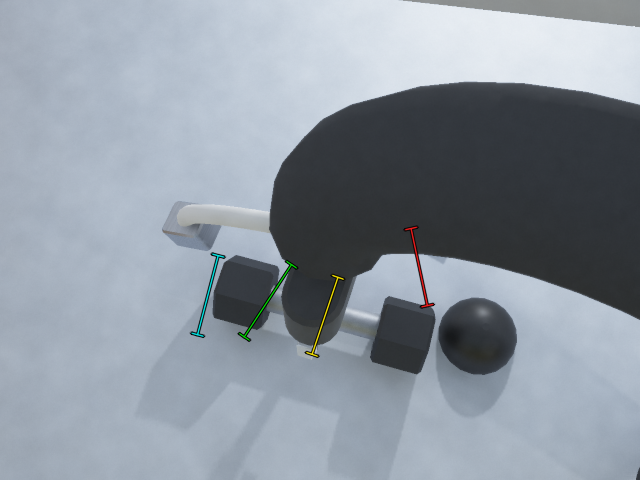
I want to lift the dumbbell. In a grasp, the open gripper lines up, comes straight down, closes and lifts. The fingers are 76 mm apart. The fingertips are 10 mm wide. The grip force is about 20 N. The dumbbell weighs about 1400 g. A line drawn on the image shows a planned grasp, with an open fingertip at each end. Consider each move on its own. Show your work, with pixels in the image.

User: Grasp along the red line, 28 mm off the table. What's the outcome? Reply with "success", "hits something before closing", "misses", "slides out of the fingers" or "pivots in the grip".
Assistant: Open fingertips: (411, 228) and (427, 305)
Way in: a finger hits the dumbbell at (426, 310).
Answer: hits something before closing

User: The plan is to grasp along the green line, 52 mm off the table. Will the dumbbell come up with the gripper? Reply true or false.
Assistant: Open fingertips: (244, 336) and (291, 264)
Way in: clear.
The fingers overlap it by 3 mm from their tips.
They meet a corner or a slope.
That's too steep for friction to hold.
Answer: false

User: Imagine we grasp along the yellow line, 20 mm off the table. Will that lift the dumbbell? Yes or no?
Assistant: Open fingertips: (312, 354) and (337, 277)
Way in: clear.
The fingers overlap it by 19 mm from their tips.
Width at the pads: 24 mm
Once gripped, the pads press on it head-on.
Weight: about 1400 g
Center of mass: (323, 312), 1 mm horizontally from the middle of where it's gripped
The pads can hold that.
Answer: Yes
